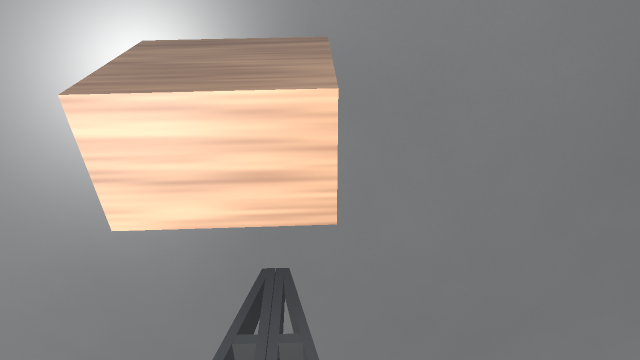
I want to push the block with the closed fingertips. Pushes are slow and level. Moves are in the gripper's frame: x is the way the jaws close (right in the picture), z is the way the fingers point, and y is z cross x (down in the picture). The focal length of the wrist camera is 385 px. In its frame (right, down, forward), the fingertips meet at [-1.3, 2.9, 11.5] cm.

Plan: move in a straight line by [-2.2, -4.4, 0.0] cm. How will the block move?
It slides, and turns clockwise by about 20° (seen from above).
